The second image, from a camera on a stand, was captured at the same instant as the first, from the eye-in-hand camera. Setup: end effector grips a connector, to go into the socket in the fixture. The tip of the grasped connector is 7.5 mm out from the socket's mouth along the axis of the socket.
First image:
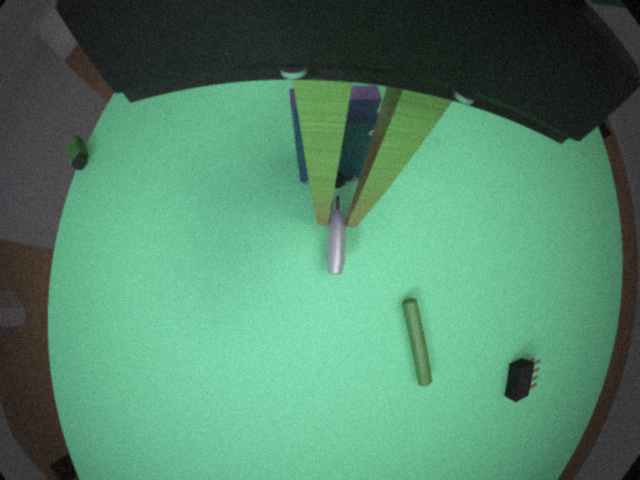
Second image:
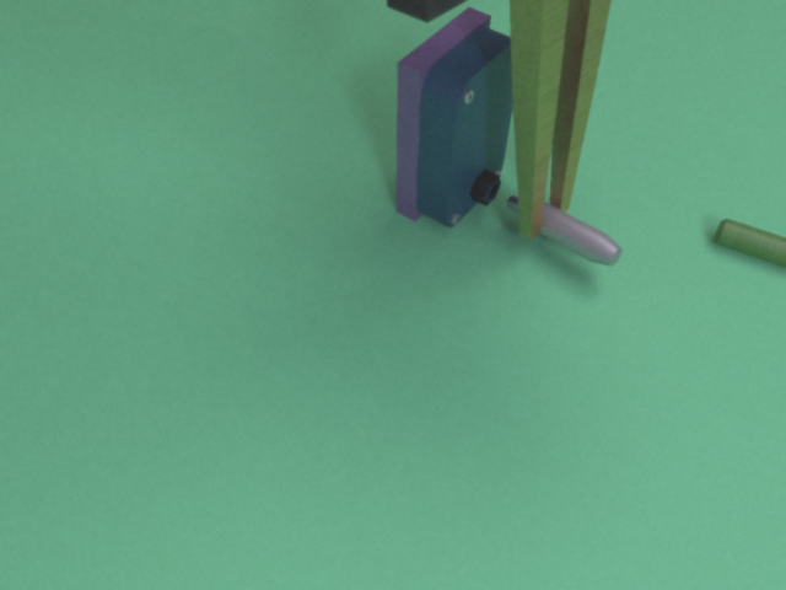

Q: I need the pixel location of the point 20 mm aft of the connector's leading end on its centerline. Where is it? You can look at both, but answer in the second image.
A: (552,223)
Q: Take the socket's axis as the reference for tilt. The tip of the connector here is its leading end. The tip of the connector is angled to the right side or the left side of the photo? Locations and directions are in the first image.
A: It is angled to the right side.
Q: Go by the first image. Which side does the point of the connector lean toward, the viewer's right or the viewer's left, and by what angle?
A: The viewer's right, 8°
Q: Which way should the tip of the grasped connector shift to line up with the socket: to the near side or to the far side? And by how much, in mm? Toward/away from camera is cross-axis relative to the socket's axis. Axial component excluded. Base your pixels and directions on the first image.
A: 0.6 mm to the near side
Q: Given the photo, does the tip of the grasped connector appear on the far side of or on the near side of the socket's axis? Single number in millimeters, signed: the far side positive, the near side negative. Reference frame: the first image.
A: 0.6
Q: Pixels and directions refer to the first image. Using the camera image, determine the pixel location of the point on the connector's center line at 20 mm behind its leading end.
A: (336,227)
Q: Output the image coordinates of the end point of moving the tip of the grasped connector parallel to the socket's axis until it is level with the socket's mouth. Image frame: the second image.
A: (493,192)
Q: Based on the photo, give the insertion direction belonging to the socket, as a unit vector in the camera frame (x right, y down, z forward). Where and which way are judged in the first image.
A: [-0.10, -0.98, 0.15]
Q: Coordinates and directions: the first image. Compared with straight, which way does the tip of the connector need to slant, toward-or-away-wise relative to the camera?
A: Toward the camera
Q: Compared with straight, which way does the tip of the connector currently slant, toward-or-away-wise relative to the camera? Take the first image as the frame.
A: Away from the camera
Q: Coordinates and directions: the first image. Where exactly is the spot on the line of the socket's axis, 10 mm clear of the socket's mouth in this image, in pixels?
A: (337,200)
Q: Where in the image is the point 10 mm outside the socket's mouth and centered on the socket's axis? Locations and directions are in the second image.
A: (515,202)
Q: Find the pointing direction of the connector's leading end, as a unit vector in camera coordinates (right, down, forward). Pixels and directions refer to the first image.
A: [0.06, -0.96, 0.27]
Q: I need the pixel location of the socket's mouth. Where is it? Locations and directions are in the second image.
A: (493,191)
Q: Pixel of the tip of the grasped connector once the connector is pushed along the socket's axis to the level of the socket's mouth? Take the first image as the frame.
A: (336,186)
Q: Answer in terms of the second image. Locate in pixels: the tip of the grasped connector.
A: (510,200)
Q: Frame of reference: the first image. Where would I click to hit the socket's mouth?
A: (335,185)
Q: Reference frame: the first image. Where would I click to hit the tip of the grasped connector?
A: (337,197)
